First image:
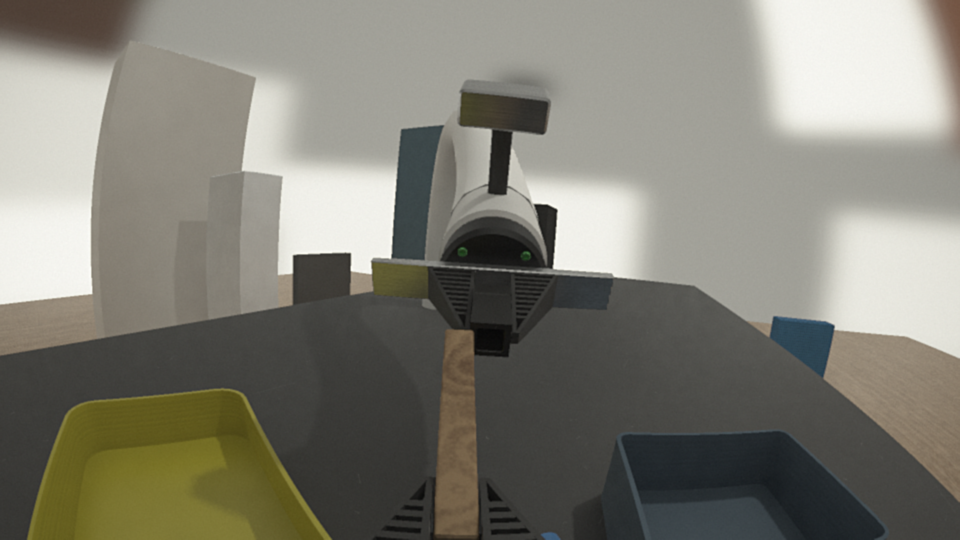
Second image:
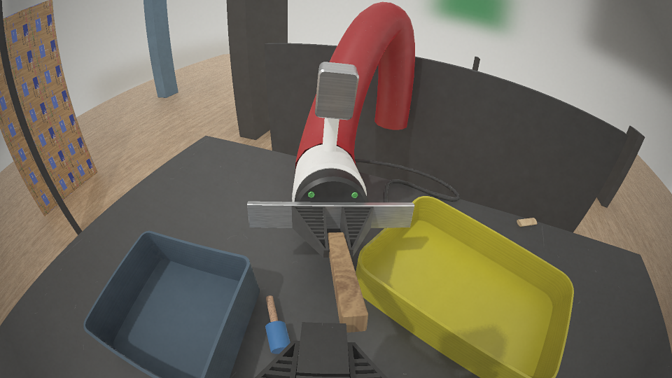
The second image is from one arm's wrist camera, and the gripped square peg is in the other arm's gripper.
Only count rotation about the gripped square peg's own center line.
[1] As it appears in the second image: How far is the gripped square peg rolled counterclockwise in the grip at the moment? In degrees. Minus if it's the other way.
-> 1.6
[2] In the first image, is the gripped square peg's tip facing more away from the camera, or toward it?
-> Away
